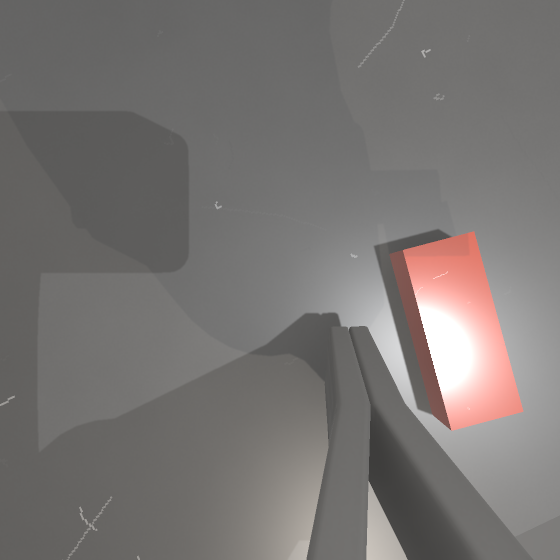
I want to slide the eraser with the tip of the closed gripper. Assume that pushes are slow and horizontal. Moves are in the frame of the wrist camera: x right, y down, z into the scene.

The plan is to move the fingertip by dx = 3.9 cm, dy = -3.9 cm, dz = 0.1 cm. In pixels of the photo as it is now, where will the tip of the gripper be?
(475, 226)

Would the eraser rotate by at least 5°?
Yes.

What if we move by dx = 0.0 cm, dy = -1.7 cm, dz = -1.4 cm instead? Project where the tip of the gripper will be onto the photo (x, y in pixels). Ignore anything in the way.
(355, 303)
